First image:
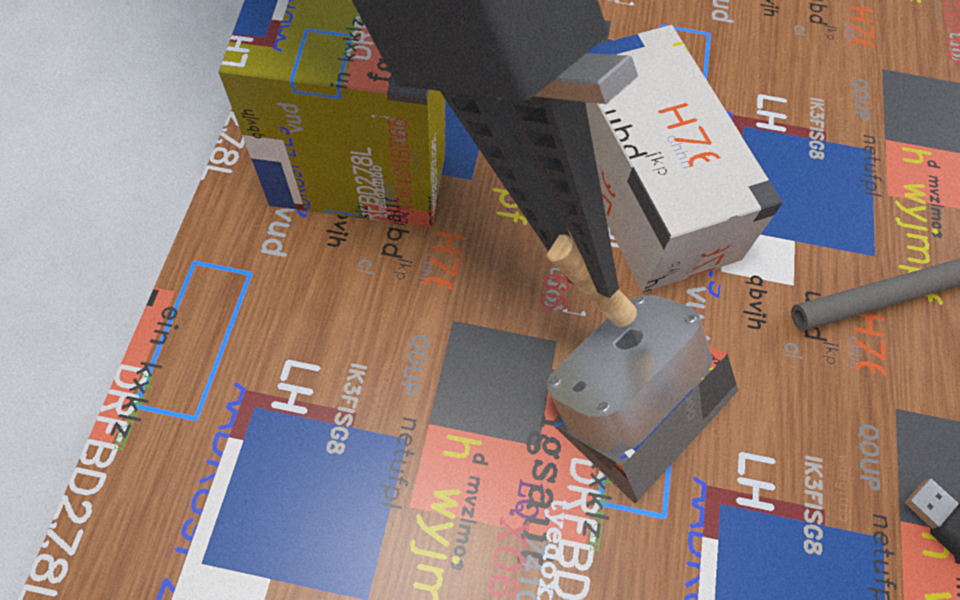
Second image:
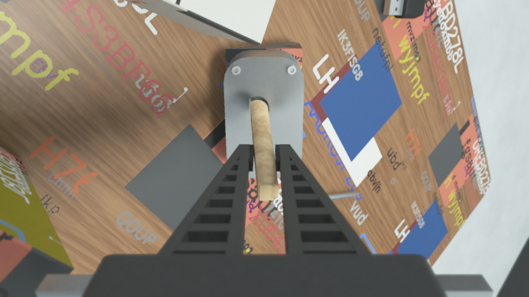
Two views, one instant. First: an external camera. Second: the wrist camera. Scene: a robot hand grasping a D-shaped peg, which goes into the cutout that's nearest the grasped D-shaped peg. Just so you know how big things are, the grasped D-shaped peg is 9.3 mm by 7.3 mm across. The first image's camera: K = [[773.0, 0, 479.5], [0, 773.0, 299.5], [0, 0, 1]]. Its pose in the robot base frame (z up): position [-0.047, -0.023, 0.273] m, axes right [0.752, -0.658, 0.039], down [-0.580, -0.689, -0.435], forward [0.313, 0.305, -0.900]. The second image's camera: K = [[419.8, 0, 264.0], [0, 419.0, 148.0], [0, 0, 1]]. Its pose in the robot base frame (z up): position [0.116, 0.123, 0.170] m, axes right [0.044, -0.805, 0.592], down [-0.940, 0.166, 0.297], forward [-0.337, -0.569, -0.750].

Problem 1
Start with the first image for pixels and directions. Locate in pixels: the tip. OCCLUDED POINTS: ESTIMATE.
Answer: (625, 315)
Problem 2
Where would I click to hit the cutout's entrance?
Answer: (627, 338)
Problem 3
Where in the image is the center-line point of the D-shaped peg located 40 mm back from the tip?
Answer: (570, 259)
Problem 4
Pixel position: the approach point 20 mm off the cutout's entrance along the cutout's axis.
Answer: (611, 296)
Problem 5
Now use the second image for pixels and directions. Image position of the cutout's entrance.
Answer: (257, 107)
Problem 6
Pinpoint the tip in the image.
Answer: (256, 108)
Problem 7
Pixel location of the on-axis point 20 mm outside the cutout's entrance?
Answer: (256, 122)
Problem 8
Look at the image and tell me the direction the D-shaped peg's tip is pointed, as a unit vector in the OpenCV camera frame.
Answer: [-0.08, -0.67, 0.74]
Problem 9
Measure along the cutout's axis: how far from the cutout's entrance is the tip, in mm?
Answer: 8.8 mm
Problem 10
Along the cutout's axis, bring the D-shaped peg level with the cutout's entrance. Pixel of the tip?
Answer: (256, 102)
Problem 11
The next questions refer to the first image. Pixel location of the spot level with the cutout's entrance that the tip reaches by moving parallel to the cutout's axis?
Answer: (632, 333)
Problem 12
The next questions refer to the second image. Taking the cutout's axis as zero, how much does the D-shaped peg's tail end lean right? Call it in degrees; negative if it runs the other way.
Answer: 6
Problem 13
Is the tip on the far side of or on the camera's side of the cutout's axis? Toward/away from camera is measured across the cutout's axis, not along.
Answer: Camera's side
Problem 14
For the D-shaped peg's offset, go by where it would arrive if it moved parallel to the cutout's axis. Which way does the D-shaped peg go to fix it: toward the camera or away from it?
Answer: Away from the camera, 2.4 mm.
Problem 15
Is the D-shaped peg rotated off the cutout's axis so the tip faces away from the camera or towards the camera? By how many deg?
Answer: Towards, 20 degrees
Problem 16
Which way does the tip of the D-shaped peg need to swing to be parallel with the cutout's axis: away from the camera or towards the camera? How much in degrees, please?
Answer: Away, 20 degrees
